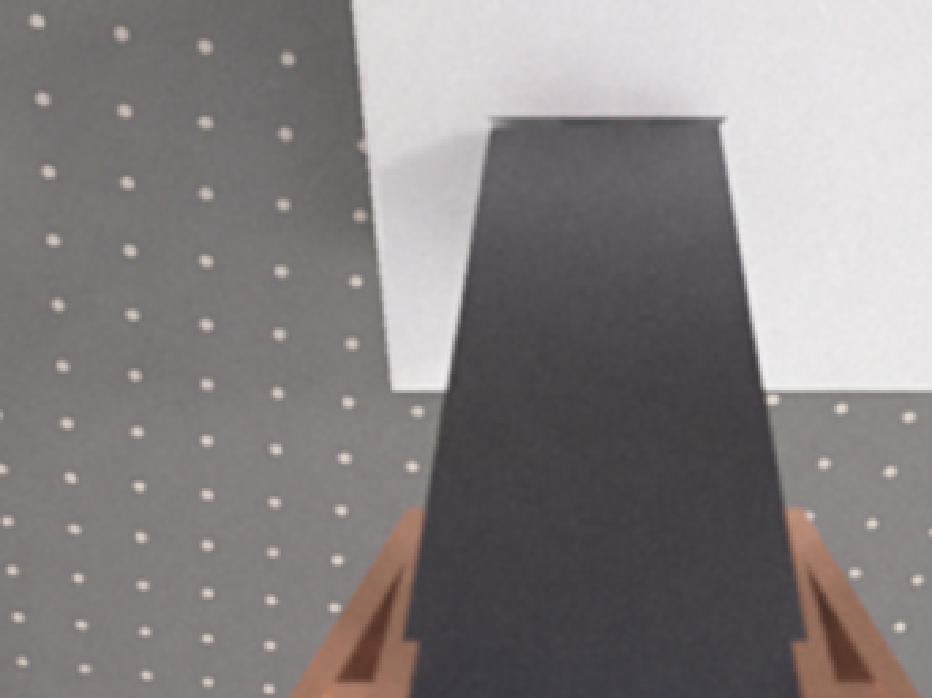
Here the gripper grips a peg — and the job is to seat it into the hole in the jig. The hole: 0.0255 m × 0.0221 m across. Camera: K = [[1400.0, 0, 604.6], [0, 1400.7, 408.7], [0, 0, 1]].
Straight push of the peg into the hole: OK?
Yes. It's lined up and straight, so guide it straight in.
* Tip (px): (605, 188)
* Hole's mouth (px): (607, 180)
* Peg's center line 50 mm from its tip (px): (605, 470)
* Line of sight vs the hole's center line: 25°
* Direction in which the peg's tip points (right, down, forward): [0.00, -0.57, 0.82]
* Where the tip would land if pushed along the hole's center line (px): (605, 180)
